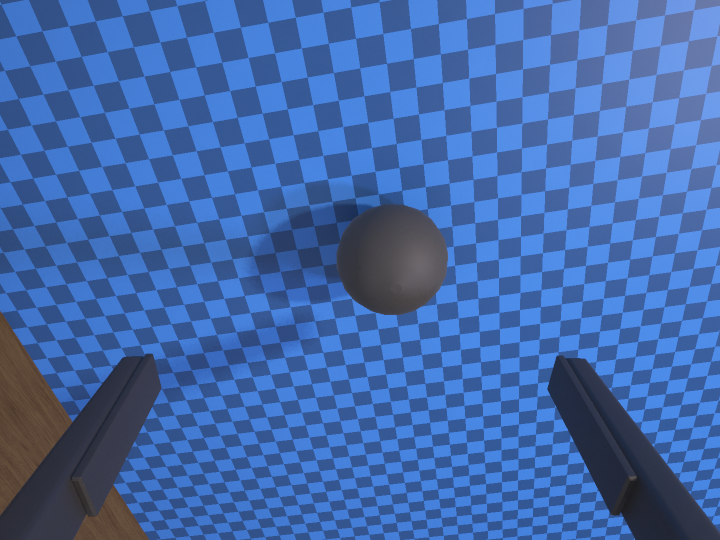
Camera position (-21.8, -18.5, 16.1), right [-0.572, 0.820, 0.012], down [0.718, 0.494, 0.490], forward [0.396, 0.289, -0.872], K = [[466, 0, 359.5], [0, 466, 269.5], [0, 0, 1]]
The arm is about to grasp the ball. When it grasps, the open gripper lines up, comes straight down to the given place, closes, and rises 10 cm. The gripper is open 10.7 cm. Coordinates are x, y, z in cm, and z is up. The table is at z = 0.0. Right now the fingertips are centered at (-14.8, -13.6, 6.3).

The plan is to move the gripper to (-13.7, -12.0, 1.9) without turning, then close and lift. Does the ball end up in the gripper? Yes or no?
No

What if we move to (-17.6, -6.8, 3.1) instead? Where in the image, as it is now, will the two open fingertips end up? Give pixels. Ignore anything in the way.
(408, 340) and (709, 342)

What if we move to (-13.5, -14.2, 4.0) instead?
(148, 338) and (481, 340)

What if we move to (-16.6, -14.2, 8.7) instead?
(123, 382) and (635, 383)

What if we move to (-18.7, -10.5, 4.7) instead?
(334, 292) and (702, 294)
